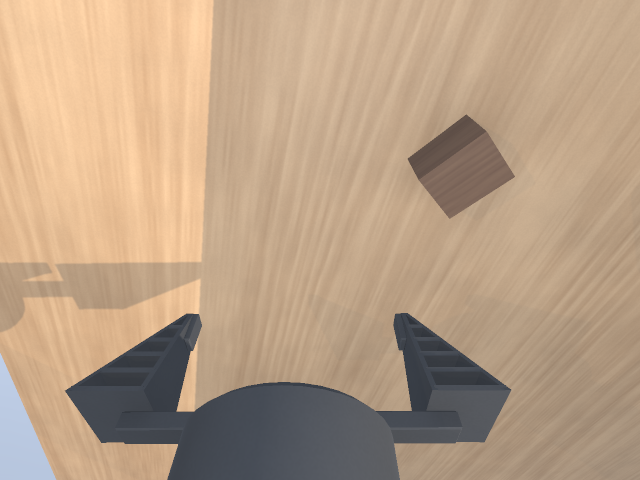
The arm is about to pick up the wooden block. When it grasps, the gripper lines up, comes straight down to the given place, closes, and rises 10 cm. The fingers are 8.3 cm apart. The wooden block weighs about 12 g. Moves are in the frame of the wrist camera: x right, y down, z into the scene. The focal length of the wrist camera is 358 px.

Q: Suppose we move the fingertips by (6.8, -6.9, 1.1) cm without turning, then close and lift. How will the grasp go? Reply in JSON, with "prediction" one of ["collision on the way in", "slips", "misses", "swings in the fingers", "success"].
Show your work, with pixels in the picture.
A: Open fingertips: (357, 165) and (537, 164)
Their height above the table: 0.9 cm
Way in: clear.
The fingers overlap it by 1.5 cm from their tips.
Width at the pads: 4.0 cm
Once gripped, the pads press on it head-on.
Weight: about 12 g
Center of mass: (457, 167), 0.0 cm horizontally from the middle of where it's gripped
The pads can hold that.
Answer: {"prediction": "success"}

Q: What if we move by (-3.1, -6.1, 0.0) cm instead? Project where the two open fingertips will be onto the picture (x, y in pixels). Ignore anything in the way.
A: (127, 177) and (320, 176)

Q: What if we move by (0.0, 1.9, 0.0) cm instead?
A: (200, 363) and (393, 362)

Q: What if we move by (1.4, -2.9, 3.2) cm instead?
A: (248, 249) and (407, 248)
